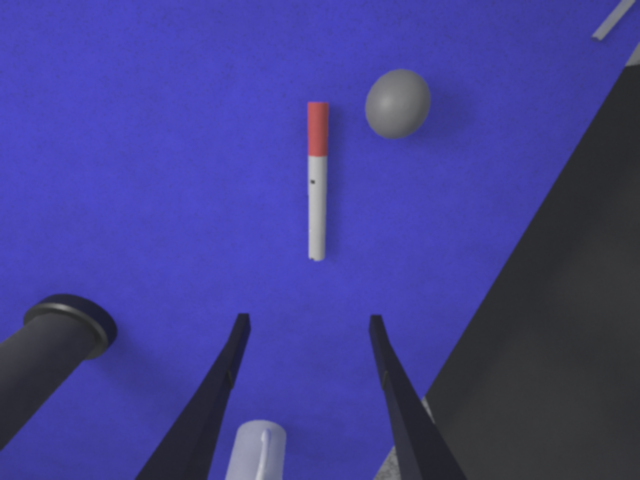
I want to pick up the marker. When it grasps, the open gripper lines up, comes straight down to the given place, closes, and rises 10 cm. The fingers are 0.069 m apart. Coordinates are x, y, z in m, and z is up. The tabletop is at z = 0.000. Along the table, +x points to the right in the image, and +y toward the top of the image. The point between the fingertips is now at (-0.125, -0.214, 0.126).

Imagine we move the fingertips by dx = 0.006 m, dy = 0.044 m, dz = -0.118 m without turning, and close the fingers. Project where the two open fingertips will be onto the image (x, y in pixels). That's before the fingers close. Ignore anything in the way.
(281, 190) and (357, 192)

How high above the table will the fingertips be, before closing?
0.008 m

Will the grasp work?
Yes

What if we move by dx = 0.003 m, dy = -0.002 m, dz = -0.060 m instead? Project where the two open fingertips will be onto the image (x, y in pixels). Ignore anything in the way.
(272, 268) and (359, 269)

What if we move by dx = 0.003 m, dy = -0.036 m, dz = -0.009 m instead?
(264, 351) and (366, 352)

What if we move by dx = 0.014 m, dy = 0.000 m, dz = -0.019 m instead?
(278, 300) and (384, 301)

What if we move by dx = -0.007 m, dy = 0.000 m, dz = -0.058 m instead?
(258, 267) and (347, 268)
